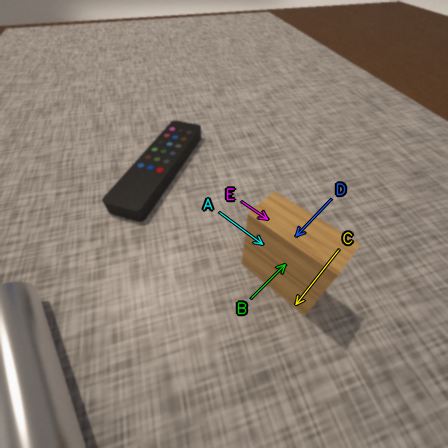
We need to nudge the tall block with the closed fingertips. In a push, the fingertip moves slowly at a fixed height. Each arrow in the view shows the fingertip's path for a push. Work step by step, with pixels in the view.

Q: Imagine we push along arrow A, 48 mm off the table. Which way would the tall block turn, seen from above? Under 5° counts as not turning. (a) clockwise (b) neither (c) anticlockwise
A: Center of mass: [289, 255]
Path: [219, 212] to [262, 244]
Looking along the push, its line passes 14 mm right of the center of mass.
Pushing on the right turns it counterclockwise.
Answer: c
